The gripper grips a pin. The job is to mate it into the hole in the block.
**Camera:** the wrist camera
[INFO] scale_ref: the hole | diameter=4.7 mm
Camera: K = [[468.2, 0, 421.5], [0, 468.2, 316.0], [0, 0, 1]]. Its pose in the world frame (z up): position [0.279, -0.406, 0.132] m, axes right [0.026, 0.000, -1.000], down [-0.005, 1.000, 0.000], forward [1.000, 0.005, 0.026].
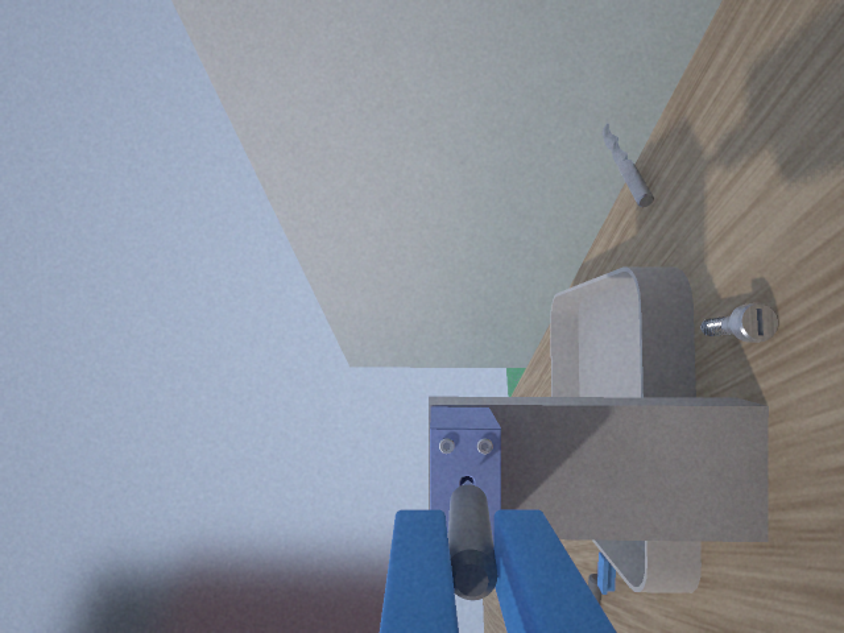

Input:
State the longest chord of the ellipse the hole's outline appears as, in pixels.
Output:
14 px
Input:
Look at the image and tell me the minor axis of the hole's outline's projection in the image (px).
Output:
14 px
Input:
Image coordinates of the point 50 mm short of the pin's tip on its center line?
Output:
(471, 566)
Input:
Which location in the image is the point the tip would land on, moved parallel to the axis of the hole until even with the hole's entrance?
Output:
(467, 477)
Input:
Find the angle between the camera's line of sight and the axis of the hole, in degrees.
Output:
20°
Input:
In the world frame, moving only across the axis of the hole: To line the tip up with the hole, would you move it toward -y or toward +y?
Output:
+y
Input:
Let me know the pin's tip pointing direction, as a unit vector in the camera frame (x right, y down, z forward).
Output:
[0.08, -0.02, 1.00]
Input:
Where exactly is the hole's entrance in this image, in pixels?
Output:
(467, 483)
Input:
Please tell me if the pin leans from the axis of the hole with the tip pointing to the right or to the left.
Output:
Right
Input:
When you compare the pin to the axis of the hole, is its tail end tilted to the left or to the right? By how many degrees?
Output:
Left, 3°
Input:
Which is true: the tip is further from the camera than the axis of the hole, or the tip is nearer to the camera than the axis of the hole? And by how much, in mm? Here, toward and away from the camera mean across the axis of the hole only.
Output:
Nearer, 1.8 mm
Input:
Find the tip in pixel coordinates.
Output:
(467, 481)
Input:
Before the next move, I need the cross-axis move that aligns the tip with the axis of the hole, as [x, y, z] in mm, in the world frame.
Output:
[0.0, 1.9, 0.0]
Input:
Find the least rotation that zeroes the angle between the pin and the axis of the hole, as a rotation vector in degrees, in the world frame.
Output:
[0, -3, 1]
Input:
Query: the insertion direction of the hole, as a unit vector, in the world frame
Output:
[1.00, 0.00, 0.00]
